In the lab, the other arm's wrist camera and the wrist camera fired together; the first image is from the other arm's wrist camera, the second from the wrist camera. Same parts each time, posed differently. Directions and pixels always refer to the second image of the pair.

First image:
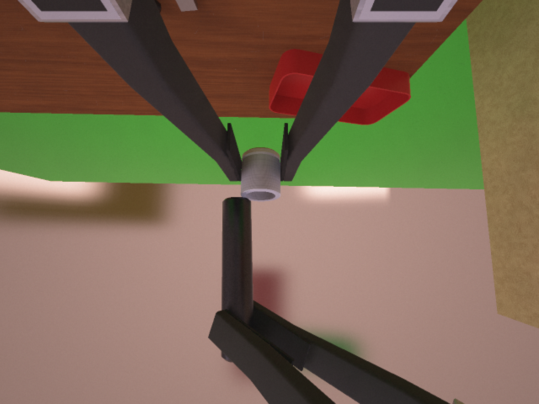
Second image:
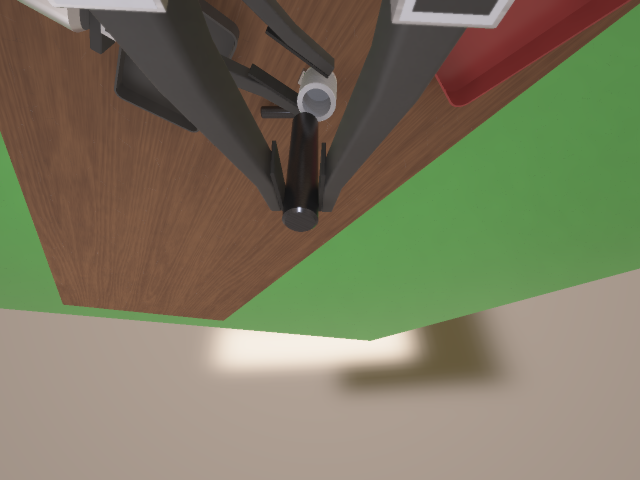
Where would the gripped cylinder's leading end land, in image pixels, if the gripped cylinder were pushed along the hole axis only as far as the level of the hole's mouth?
[305, 122]

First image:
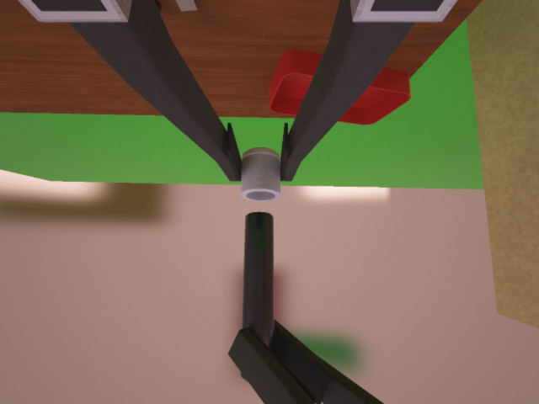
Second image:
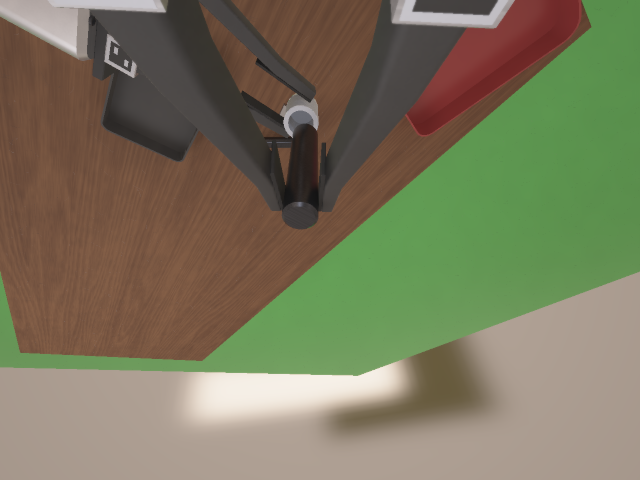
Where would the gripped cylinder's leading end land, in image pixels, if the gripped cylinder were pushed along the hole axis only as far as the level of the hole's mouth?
[305, 128]
